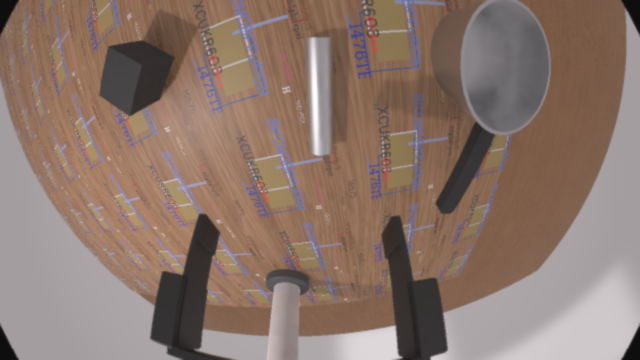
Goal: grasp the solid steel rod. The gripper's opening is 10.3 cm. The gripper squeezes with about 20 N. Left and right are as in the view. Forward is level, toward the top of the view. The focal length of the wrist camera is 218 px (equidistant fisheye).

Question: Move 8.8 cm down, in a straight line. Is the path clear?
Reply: Yes.

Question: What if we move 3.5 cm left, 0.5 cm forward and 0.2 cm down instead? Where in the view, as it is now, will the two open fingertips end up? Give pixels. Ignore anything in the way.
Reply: (168, 213) and (326, 219)

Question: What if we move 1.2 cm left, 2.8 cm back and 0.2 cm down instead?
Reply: (213, 246) and (359, 251)

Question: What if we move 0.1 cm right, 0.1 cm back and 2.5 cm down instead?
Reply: (227, 198) and (378, 199)

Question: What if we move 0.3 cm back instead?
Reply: (215, 227) and (384, 229)
